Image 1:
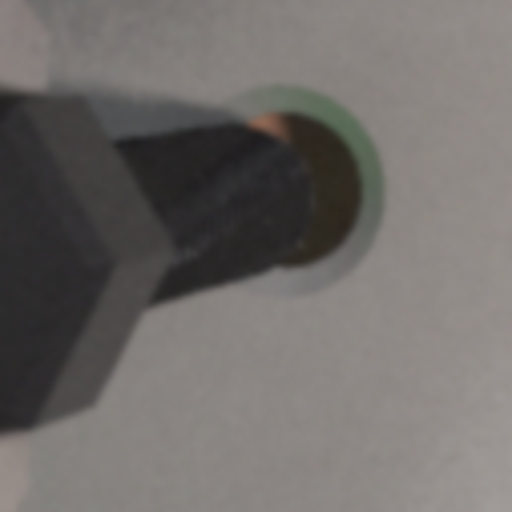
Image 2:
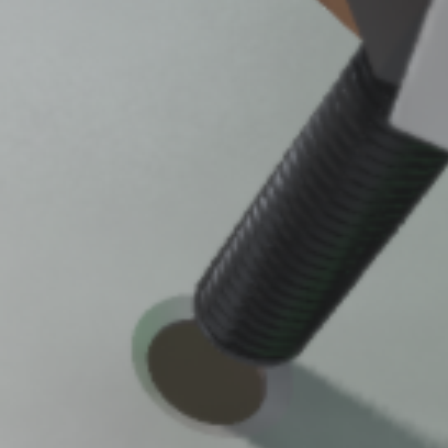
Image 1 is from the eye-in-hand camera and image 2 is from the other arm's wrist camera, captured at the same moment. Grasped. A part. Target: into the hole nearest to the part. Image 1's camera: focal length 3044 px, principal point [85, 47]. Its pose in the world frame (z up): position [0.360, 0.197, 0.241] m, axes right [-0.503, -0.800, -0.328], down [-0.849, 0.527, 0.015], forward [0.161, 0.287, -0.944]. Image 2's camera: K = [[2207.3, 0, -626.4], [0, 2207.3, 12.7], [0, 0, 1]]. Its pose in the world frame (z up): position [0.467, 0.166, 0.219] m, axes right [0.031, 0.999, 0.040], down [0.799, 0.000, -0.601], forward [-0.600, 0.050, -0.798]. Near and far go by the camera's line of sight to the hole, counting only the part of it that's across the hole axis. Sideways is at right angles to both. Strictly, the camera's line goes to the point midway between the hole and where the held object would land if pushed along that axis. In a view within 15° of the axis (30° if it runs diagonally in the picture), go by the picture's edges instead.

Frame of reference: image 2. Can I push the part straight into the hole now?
Yes. It's lined up and straight, so slide it straight in.

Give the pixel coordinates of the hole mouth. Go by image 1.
[280, 191]

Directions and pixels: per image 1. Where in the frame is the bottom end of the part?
[241, 199]

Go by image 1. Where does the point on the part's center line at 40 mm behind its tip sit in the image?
[17, 248]

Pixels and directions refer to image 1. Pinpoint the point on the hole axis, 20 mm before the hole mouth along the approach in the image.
[190, 211]

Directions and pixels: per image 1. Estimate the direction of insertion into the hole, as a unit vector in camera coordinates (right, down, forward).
[0.33, -0.02, 0.94]

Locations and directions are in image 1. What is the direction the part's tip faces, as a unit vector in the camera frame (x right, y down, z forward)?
[0.33, -0.02, 0.94]

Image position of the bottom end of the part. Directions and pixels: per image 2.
[248, 318]

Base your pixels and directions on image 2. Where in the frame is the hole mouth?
[211, 364]

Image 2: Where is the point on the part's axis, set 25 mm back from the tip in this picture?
[366, 156]

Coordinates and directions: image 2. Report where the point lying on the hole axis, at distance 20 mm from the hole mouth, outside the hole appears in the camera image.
[296, 247]

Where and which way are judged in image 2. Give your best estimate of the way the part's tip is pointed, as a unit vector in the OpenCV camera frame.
[-0.04, 0.60, 0.80]

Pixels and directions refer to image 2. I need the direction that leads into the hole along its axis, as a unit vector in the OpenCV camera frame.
[-0.04, 0.60, 0.80]

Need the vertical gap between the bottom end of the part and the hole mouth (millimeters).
8.5 mm

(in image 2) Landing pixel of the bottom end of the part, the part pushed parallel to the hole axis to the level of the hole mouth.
[214, 365]

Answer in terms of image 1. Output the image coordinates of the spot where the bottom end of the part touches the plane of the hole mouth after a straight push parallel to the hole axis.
[277, 191]
